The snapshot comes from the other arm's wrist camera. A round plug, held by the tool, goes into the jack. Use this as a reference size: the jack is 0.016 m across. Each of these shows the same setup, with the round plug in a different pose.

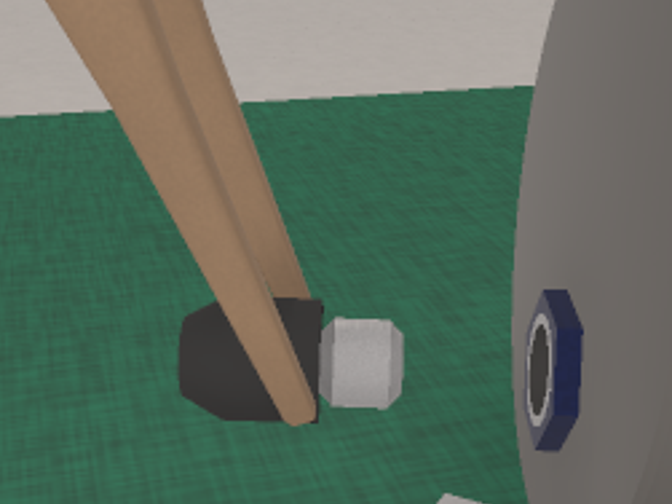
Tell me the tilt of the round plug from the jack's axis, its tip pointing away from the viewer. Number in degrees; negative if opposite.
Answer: 0.0
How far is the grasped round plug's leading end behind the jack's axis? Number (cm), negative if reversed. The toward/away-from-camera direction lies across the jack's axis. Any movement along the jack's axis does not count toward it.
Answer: 0.00
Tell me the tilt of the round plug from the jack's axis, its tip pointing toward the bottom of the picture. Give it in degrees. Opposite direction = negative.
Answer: 0.0
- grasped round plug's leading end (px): (401, 364)
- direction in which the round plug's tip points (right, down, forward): [1.00, 0.04, -0.02]
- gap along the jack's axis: 2.38 cm

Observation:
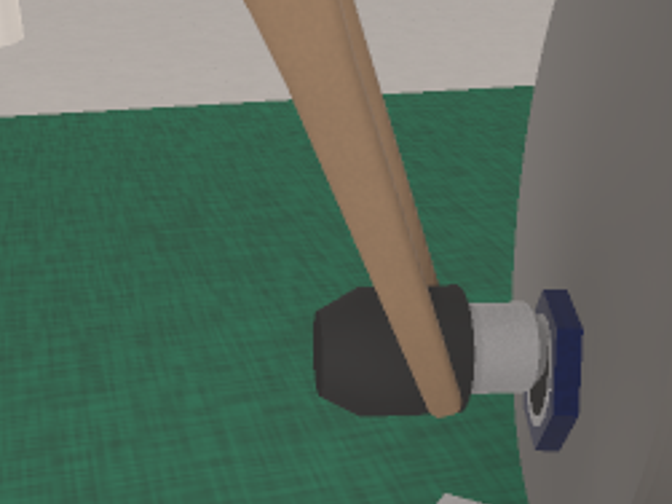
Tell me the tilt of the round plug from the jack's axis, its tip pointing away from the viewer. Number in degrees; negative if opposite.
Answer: 8.3
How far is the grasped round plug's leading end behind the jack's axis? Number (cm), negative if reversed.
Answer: -0.19
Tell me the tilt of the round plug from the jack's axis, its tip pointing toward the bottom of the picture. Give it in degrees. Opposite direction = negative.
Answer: -4.0
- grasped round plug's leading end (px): (536, 346)
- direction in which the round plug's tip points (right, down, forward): [0.99, -0.04, 0.12]
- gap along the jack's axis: 0.10 cm

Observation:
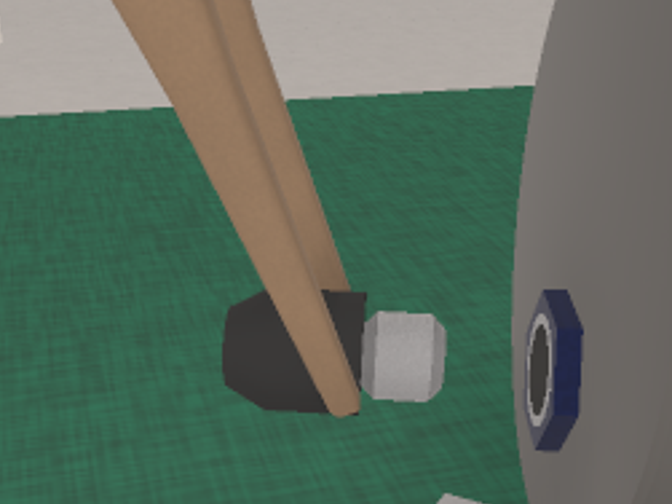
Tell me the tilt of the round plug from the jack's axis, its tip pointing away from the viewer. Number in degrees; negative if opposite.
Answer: -1.8
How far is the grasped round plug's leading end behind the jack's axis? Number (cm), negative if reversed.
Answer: 0.12
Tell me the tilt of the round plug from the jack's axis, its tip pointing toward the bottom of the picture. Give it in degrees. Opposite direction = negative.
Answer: 1.2
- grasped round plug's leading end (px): (442, 359)
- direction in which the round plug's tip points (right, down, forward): [1.00, 0.06, -0.05]
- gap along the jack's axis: 1.65 cm

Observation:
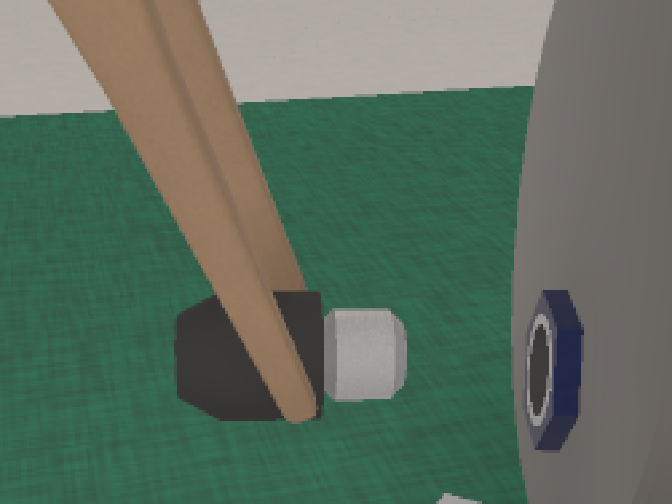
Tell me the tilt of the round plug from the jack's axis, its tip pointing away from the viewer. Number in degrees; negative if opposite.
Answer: 5.7
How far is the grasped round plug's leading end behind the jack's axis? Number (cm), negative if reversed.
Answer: -0.34
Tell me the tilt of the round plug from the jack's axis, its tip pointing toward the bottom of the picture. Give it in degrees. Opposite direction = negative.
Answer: -2.8
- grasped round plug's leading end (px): (401, 354)
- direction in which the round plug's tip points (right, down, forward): [1.00, -0.01, 0.08]
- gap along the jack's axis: 2.40 cm
